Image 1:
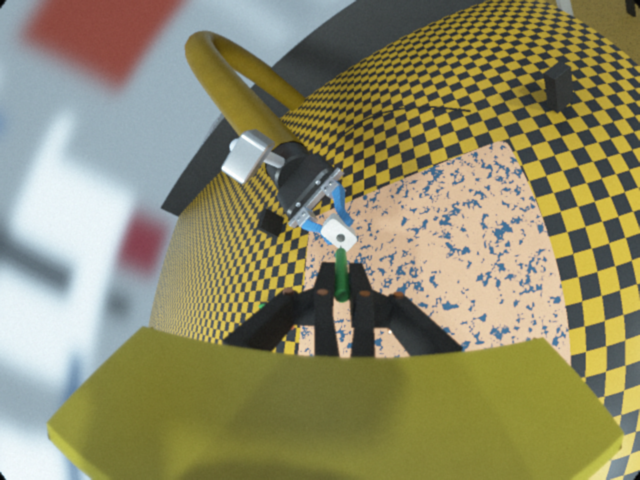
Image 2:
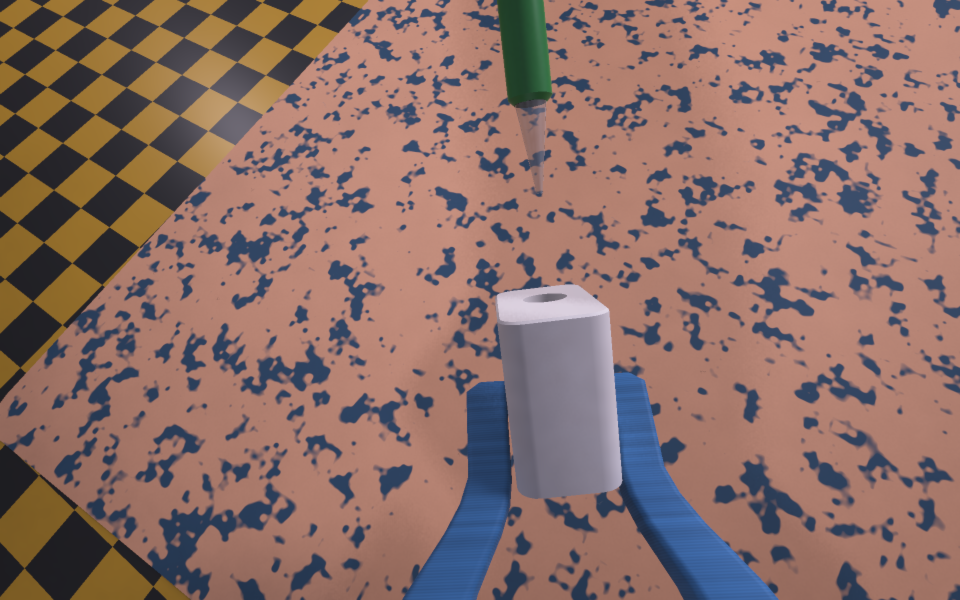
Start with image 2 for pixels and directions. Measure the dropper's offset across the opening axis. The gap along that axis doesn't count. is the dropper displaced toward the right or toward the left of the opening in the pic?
toward the right
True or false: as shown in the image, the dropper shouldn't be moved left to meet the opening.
False
